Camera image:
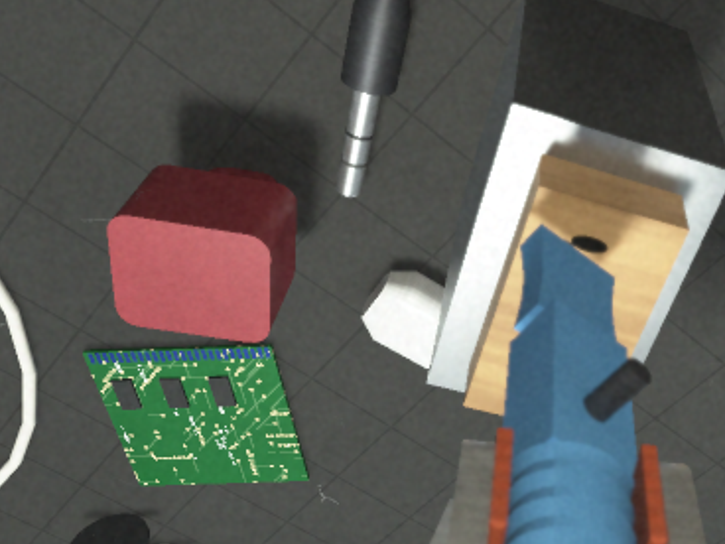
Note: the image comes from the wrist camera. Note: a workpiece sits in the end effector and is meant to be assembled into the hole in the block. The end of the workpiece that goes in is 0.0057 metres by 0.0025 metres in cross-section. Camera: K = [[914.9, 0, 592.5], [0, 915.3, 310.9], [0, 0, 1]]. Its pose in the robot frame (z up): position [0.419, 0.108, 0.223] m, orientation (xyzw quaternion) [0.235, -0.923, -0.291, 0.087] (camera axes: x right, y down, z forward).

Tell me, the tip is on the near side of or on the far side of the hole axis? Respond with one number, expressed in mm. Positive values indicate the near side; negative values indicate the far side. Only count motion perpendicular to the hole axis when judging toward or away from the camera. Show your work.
Tip at (568, 244), hole at (589, 244)
Gap along the axis ≈ 2.4 mm
Pushed straight in, it lands at (568, 236)
Its miss has a component of 8.3 px to the near side
Scale that way ≈ 5.34 px/mm
Offset = 8.3 / 5.34 = 1.6 mm
Answer: 1.6

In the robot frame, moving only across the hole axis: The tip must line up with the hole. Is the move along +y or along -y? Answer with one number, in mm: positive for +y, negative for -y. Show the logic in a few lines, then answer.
Move right ≈ 3.4 mm, along [-0.87, -0.49, 0.00]
Move to the far side ≈ 1.6 mm, along [-0.49, 0.87, 0.00]
y: 3.4 × -0.49 + 1.6 × 0.87 = -0.3 mm
Answer: -0.3

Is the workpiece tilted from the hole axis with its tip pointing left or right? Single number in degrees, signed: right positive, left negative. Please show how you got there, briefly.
Tip at (568, 244)
50 mm back along its center line: (569, 471)
If it were straight, that would be at (569, 471)
The difference has a component of 0.0 px left
At about 8.77 px/mm, that's 0.0 / 8.77 = 0.0 mm
Its back end leans asin(0.0 / 50) = 0° that way
Answer: 0

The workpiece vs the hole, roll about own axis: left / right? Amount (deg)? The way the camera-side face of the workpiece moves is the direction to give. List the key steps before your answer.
Across its tip, its midline runs from (562, 240) to (574, 248)
Matched to the hole, that would run from (560, 242) to (575, 246)
So it's rolled about 22° right
Answer: right, 22°

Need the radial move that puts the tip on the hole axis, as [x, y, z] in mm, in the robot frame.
[-3.8, -0.3, 0.0]

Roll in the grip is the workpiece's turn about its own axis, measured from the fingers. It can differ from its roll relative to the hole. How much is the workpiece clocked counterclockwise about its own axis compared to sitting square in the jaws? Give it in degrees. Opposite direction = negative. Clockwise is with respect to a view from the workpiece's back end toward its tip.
-31

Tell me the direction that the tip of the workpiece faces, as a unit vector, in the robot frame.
[0.00, 0.00, -1.00]

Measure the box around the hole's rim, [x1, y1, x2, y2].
[571, 235, 608, 253]

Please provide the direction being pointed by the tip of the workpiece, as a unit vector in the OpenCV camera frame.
[-0.02, -0.58, 0.82]

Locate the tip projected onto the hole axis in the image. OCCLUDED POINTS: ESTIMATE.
(589, 252)
